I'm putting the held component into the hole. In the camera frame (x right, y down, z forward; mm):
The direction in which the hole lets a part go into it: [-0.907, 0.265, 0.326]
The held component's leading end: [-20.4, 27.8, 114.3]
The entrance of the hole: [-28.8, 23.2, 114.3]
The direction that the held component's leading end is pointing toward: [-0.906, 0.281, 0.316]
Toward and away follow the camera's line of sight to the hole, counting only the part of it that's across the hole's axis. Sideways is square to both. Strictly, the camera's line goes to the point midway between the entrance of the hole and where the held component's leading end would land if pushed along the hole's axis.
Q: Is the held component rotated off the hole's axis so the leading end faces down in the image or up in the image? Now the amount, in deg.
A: Down, 1.0 degrees
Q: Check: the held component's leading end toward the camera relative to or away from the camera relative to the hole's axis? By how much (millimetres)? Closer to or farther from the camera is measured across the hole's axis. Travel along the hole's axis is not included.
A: Away, 3 mm
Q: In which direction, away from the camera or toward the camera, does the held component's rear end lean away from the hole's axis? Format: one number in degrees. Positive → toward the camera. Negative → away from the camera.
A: -0.4
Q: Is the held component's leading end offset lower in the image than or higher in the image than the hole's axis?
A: Lower
